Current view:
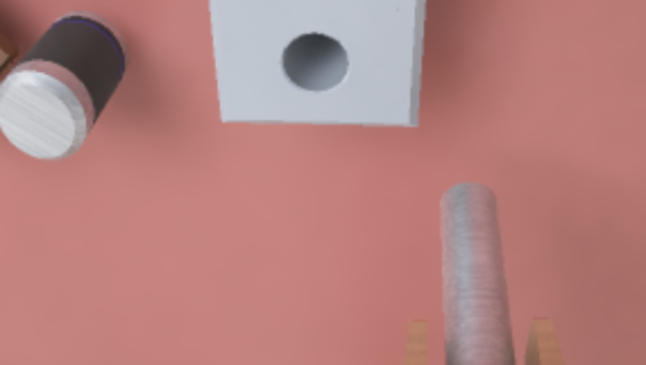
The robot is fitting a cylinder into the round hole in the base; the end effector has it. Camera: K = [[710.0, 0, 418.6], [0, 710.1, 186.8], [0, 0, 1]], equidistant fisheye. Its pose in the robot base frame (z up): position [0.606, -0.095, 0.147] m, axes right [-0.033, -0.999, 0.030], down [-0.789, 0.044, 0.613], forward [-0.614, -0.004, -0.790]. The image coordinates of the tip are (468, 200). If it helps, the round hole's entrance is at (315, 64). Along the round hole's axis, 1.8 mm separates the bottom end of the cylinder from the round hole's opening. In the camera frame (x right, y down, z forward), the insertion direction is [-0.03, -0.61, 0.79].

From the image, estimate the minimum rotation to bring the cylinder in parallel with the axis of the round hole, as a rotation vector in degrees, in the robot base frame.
[2, 3, 0]

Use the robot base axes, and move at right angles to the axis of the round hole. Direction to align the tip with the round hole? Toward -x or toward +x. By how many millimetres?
32.7 mm +x

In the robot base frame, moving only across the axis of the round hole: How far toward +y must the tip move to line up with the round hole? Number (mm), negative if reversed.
28.4

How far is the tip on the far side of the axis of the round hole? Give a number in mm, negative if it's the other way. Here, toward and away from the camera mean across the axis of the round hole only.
31.3

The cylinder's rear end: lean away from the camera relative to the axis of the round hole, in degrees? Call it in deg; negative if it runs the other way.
3

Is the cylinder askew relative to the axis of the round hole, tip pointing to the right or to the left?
right

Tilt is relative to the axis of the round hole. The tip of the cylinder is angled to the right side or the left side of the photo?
It is angled to the right side.

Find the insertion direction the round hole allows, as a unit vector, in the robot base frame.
[0.00, 0.00, -1.00]

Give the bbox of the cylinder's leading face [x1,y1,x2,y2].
[444, 182, 492, 218]

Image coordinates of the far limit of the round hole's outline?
(317, 92)

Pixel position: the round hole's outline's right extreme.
(348, 63)

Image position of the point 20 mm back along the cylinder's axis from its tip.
(473, 271)

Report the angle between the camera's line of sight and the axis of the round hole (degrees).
28

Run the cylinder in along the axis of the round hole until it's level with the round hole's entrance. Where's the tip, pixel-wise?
(467, 195)

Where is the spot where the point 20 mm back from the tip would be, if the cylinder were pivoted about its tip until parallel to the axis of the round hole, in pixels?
(477, 267)
